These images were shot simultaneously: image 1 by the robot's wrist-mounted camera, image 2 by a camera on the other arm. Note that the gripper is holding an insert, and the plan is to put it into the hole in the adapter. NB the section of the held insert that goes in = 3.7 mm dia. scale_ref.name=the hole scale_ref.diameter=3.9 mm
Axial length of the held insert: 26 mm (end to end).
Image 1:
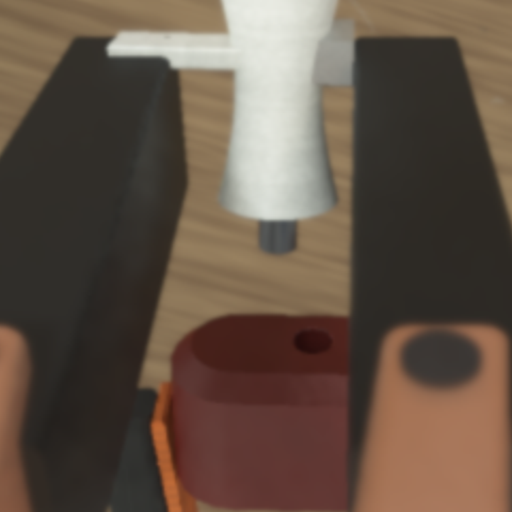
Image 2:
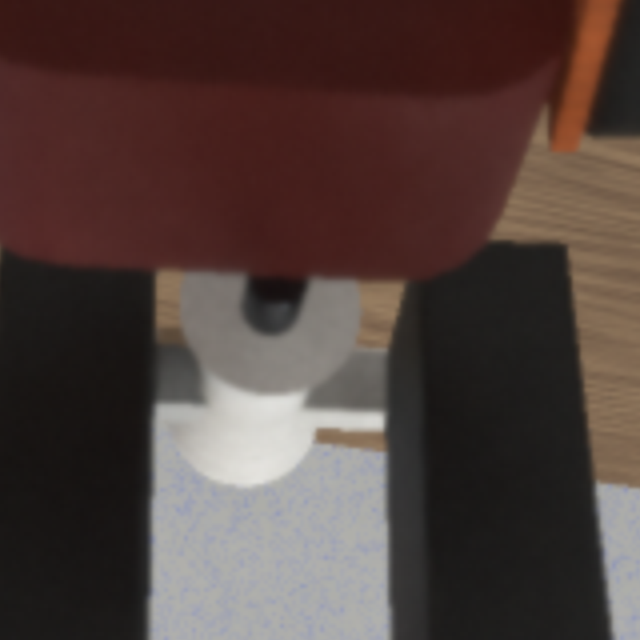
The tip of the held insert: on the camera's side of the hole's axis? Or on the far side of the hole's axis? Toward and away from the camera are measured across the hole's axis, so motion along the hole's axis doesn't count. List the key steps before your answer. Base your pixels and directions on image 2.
Image 2: leading end at [279, 276], hole at [235, 178]
Image 1: leading end at [278, 247], hole at [312, 340]
Let g be the gap along the axis, d the offset away from image 2's camera, and s the offset to the right in image 2
s ≈ 3.2 mm
In image 2 it looks 5.0 mm out along the axis: 0.59 g - 0.8 d + 0.02 s = 5.0
In image 1 it looks 8.7 mm out along the axis: 0.78 g + 0.62 d - 0.07 s = 8.7
Solving: g = 10.3 mm, d = 1.4 mm
Answer: far side
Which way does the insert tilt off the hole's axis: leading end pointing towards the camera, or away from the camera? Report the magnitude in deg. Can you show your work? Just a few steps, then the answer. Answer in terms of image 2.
Leading end at [279, 276]
20 mm back along its center line: [249, 384]
If it were straight, that would be at [248, 438]
The difference has a component of 50.5 px away from the camera
At about 12.68 px/mm, that's 50.5 / 12.68 = 4.0 mm
Its back end leans asin(4.0 / 20) = 12° that way, so its leading end points towards the camera
Answer: towards, 12°
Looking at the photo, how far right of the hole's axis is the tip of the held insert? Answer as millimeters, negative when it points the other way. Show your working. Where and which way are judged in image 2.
Leading end at [279, 276], hole at [235, 178]
Gap along the axis ≈ 10.3 mm
Pushed straight in, it lands at [299, 165]
Its miss has a component of 61.4 px right
Scale that way ≈ 18.96 px/mm
Offset = 61.4 / 18.96 = 3.2 mm
Answer: 3.2
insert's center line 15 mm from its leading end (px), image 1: [279, 95]
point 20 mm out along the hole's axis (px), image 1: [314, 165]
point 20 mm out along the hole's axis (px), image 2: [209, 373]
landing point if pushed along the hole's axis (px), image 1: [278, 333]
